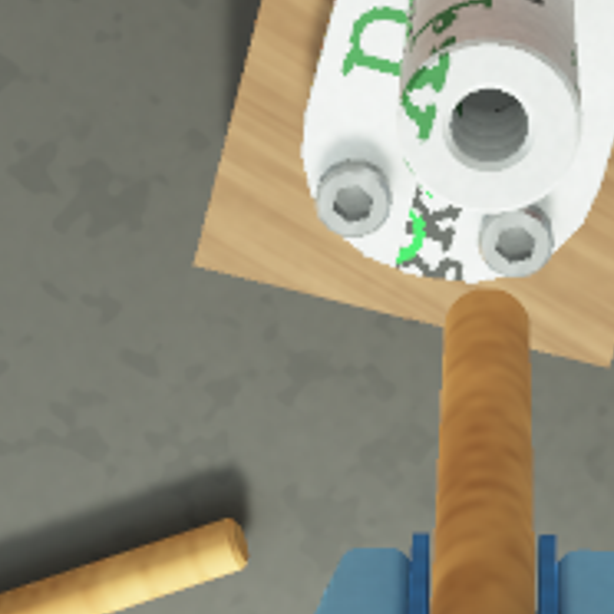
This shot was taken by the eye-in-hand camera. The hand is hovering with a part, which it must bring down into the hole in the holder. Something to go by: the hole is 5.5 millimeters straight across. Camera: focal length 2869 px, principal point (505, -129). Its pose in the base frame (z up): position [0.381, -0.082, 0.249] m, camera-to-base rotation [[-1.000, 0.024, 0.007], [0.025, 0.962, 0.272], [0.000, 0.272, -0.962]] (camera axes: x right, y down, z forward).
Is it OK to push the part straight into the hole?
Yes. It's lined up and straight, so guide it straight in.
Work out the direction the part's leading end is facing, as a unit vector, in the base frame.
[0.00, 0.00, -1.00]
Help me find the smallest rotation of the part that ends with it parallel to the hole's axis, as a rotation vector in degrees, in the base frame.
[0, 0, 0]
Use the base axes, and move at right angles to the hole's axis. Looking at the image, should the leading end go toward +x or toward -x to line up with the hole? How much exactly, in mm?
0.1 mm +x
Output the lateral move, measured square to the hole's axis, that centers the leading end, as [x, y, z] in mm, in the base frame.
[0.1, 0.2, 0.0]
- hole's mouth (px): (489, 127)
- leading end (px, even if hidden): (487, 323)
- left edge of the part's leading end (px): (454, 322)
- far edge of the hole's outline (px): (488, 165)
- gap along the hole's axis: 32.3 mm
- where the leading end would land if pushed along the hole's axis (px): (489, 125)
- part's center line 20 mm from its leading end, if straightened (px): (485, 487)
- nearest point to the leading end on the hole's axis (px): (486, 326)
